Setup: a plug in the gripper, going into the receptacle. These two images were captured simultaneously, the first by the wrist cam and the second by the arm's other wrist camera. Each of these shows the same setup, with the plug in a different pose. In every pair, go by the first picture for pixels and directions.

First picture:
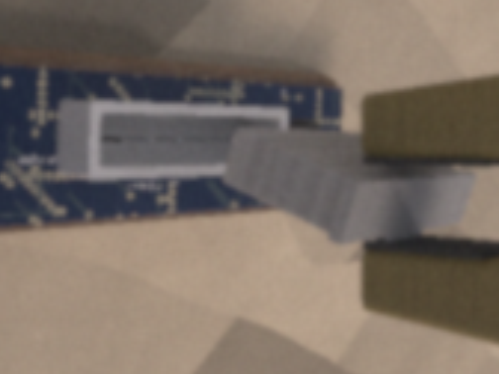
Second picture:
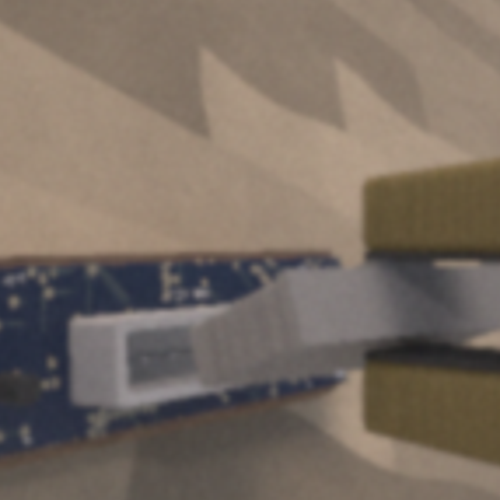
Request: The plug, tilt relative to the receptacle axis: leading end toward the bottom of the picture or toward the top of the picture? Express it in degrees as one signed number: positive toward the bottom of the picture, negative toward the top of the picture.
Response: -16.7
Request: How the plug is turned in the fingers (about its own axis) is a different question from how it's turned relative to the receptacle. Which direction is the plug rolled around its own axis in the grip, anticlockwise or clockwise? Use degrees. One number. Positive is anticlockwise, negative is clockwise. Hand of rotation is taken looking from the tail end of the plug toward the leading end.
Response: -0.5
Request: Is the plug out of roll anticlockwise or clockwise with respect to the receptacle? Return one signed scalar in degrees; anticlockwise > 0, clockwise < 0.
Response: -2.7
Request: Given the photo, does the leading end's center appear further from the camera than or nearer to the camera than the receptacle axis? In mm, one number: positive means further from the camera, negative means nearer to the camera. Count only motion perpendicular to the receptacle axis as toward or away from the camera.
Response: 5.1
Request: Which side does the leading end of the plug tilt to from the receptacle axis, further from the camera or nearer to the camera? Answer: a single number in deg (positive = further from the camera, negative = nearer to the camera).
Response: -12.3
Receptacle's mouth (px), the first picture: [199, 140]

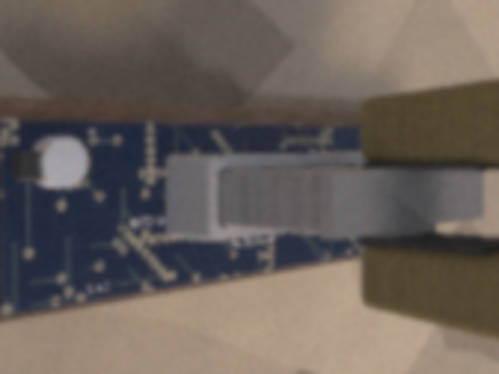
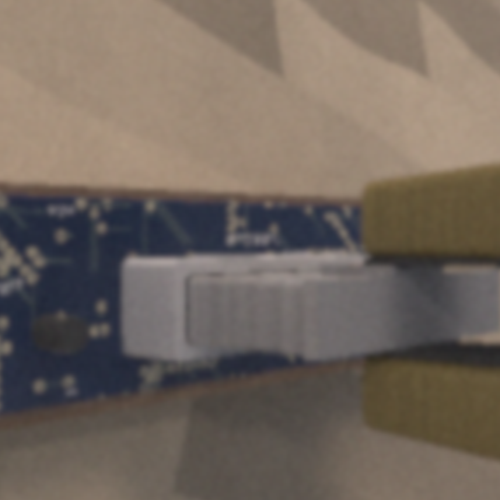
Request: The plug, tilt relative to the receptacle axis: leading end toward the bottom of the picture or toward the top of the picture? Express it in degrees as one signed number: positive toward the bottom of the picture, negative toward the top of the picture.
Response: 0.0
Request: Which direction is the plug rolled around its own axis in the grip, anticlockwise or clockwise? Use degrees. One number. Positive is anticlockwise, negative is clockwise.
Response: 0.0
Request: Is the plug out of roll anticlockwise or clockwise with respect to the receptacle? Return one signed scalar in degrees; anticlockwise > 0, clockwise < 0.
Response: 0.0
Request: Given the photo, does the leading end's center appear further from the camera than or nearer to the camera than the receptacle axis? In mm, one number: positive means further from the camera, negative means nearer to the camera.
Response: 0.0
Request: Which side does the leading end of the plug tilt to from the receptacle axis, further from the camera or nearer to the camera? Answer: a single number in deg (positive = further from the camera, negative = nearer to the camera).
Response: 0.0
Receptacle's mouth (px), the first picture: [306, 192]
